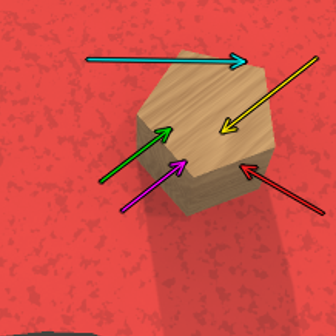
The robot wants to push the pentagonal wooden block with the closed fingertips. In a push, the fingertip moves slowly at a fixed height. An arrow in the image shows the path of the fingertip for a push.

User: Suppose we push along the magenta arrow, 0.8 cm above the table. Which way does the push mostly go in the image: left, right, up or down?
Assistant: right

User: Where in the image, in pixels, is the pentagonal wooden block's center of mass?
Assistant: [205, 134]

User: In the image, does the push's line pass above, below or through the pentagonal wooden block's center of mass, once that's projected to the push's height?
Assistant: Through it

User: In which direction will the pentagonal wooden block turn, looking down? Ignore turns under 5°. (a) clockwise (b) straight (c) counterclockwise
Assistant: b
